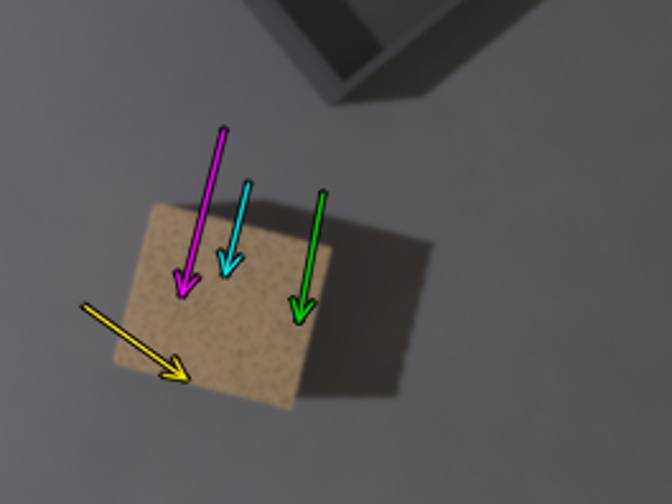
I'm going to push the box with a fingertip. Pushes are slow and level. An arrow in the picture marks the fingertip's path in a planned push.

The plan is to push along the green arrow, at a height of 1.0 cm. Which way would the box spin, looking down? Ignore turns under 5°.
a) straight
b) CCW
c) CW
c

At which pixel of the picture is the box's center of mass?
(219, 303)
